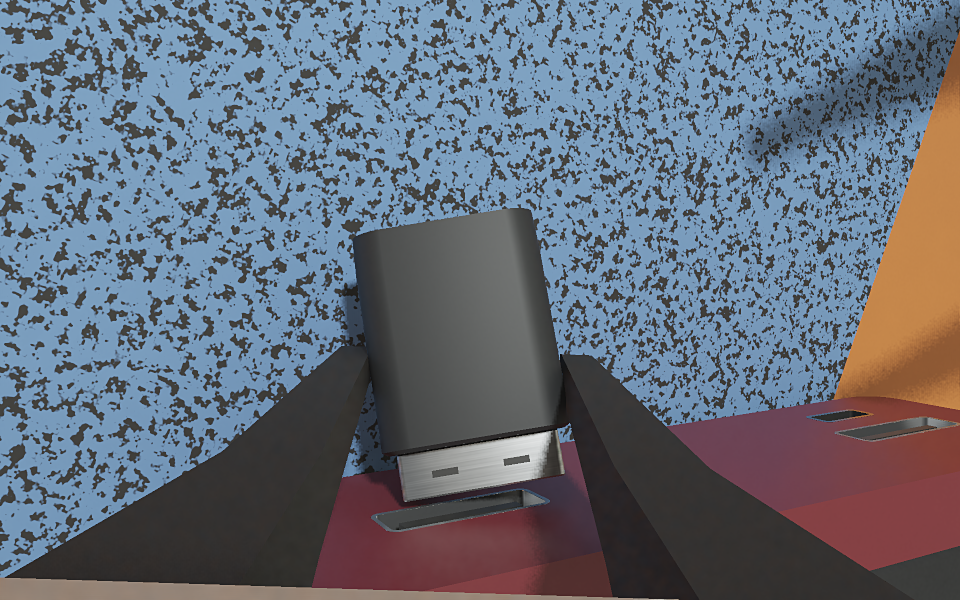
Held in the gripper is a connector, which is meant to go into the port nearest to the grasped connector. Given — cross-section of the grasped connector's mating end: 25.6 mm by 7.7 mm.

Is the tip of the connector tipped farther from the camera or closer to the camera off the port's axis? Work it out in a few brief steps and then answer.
If it were straight, the connector would be seen about 74° from end-on
It's seen about 88° from end-on
Its tail end leans 88 - 74 = 14° farther from the camera, so its tip points closer to the camera
Answer: closer
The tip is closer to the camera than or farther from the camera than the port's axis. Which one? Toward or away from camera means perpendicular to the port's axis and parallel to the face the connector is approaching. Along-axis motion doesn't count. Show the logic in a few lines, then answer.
Tip at (484, 487), port at (462, 509)
Gap along the axis ≈ 2.6 mm
Pushed straight in, it lands at (485, 503)
Its miss has a component of 4.5 px farther from the camera
Scale that way ≈ 1.93 px/mm
Offset = 4.5 / 1.93 = 2.3 mm
Answer: farther
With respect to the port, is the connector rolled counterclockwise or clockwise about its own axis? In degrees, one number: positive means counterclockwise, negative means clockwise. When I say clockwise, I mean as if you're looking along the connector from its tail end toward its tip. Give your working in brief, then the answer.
Across its tip, its midline runs from (405, 501) to (564, 474)
Matched to the port, that would run from (410, 501) to (553, 474)
So it's rolled about 26° clockwise
Answer: -26
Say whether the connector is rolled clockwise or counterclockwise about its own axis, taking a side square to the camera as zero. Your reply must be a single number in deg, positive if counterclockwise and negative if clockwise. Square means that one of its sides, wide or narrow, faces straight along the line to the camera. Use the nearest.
-1
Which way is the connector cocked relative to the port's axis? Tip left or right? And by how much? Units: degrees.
right, 7 degrees
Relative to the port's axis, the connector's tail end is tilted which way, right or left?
left
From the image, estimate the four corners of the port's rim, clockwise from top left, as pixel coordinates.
(373, 516), (522, 489), (548, 502), (393, 531)
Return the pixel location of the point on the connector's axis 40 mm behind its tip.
(445, 245)
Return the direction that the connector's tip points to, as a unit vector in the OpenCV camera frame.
[0.16, 0.97, -0.16]
